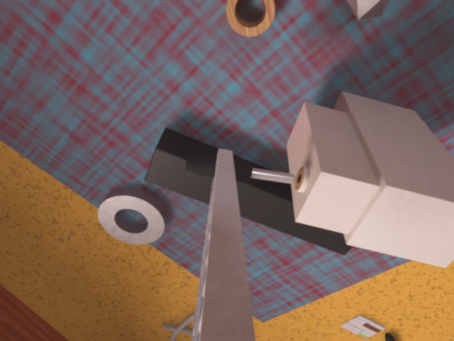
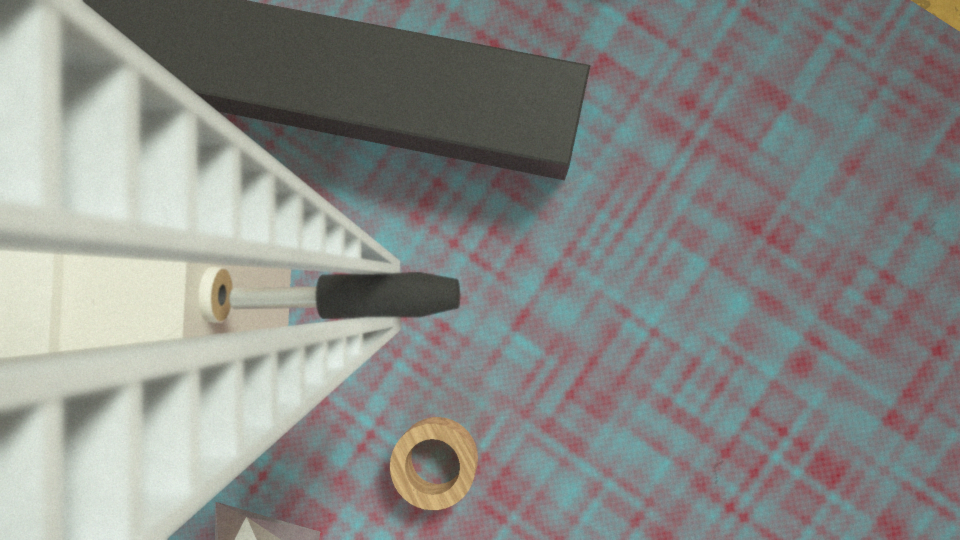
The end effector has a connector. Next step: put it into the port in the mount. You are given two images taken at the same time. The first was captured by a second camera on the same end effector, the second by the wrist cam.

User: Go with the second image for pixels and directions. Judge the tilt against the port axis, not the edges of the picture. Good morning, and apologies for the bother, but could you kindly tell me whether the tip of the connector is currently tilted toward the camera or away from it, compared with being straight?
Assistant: Away
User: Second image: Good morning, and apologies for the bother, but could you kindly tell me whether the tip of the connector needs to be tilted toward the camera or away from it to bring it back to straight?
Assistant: Toward
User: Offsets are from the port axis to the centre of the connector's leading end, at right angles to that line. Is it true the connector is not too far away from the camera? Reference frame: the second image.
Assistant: Yes
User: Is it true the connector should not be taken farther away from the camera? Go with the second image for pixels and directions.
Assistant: No
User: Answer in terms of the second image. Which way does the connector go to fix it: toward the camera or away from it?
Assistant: Away from the camera, 2.3 mm.
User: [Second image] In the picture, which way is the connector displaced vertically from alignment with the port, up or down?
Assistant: Down
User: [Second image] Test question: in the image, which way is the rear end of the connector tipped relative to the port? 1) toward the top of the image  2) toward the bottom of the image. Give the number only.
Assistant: 1
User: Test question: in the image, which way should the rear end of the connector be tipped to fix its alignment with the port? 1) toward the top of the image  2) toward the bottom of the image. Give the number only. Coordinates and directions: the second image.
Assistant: 2
